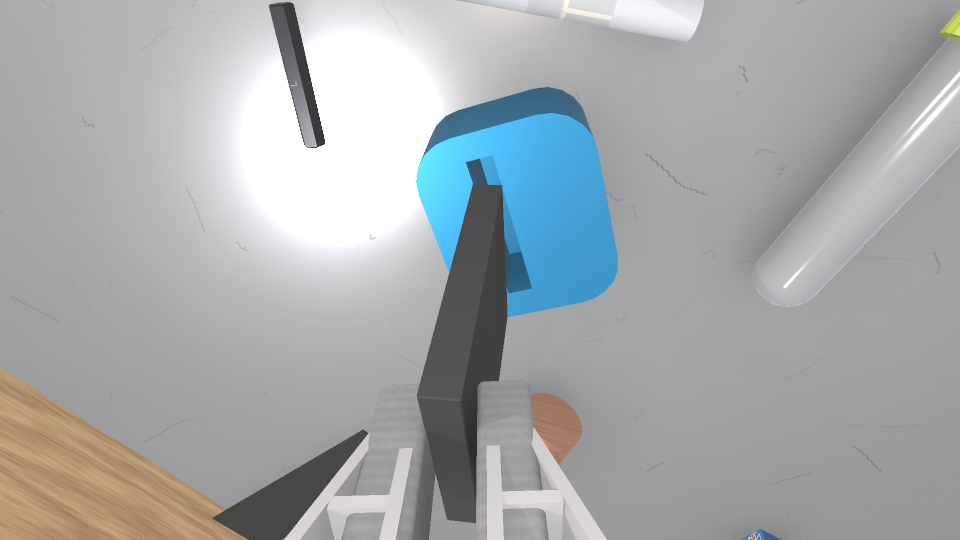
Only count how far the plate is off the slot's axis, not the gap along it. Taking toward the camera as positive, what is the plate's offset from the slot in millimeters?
1.2 mm
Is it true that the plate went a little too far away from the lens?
No
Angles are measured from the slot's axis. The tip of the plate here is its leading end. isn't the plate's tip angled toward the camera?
yes
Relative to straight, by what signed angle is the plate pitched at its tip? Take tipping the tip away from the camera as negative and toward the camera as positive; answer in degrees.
+10°
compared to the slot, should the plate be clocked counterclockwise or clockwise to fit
counterclockwise
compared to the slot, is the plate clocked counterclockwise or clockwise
clockwise
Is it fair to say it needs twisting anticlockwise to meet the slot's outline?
Yes
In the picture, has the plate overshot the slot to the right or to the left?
It has overshot to the left.
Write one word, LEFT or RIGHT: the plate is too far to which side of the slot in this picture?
LEFT
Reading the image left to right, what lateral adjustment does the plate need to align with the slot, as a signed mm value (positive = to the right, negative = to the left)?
+1.8 mm
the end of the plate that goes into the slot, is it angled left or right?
right
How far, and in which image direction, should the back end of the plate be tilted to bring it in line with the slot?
4° to the right
